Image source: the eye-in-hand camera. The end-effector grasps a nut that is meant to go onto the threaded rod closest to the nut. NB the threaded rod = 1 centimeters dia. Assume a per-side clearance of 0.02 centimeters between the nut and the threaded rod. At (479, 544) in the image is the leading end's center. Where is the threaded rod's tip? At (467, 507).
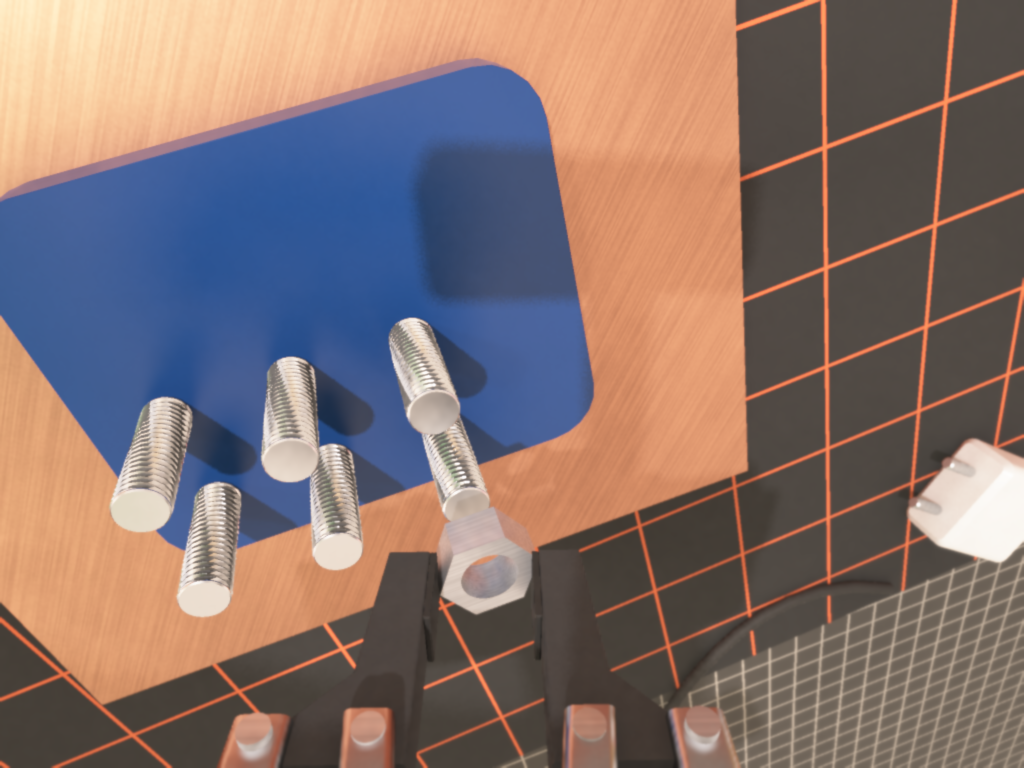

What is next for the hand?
It's lined up and straight, so push it straight on.
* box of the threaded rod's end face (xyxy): [443, 488, 490, 525]
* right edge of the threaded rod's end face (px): (489, 499)
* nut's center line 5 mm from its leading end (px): (485, 563)
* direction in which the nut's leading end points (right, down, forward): [-0.26, -0.50, 0.83]
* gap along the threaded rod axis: 10.5 mm
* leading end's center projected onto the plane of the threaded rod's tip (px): (467, 507)
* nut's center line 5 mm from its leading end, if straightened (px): (485, 563)
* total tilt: 0°
